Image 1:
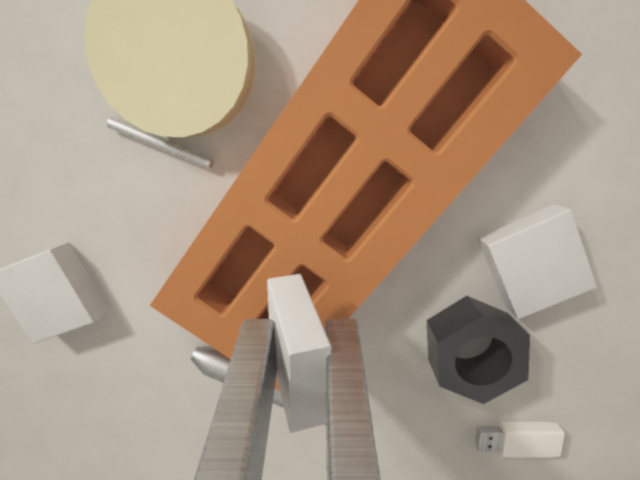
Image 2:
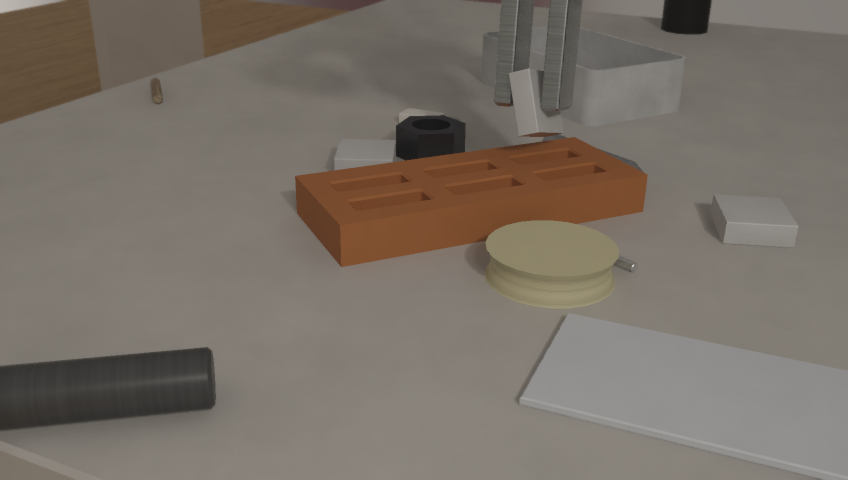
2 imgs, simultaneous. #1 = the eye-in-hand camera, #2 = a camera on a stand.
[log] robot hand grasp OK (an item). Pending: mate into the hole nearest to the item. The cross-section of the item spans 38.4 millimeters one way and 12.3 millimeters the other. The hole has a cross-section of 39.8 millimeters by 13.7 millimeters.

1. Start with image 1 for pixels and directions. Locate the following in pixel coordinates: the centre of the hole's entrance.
(286, 309)
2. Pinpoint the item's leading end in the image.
(285, 316)
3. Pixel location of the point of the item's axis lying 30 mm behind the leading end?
(305, 380)
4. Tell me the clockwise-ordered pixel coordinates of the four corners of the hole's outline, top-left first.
(301, 265), (328, 284), (272, 350), (246, 333)
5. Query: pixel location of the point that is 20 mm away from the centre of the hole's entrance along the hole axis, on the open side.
(279, 334)
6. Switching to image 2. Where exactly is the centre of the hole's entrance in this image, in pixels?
(544, 156)
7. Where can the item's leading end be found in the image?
(541, 134)
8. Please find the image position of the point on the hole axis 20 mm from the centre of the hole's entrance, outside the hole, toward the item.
(547, 121)
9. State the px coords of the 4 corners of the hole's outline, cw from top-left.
(508, 156), (567, 148), (581, 155), (520, 164)
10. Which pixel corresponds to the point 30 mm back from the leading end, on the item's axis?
(533, 81)
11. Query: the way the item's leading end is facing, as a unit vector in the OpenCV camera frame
[0.15, 0.99, 0.02]
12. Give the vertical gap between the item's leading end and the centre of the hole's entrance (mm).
13.4 mm
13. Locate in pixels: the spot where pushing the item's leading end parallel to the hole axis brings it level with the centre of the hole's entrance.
(539, 157)
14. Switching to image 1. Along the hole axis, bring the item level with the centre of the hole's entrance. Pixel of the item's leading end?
(289, 300)
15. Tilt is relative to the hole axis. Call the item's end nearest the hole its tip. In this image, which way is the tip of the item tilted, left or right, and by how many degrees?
Left, 23.0 degrees
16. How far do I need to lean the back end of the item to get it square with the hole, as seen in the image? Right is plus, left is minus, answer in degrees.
-23.0°
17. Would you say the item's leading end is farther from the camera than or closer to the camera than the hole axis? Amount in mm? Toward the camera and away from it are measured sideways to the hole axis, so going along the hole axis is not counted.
Closer, 4.3 mm
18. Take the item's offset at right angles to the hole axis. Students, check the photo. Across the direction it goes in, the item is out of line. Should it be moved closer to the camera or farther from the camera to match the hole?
Farther
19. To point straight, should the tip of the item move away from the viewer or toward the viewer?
away
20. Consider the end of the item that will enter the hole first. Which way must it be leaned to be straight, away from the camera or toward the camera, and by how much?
Away from the camera, 10.7°
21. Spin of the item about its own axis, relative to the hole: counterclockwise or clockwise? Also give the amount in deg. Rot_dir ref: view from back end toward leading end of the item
Counterclockwise, 37.0°
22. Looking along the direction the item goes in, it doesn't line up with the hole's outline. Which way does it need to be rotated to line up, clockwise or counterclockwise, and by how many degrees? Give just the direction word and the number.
clockwise 37.0
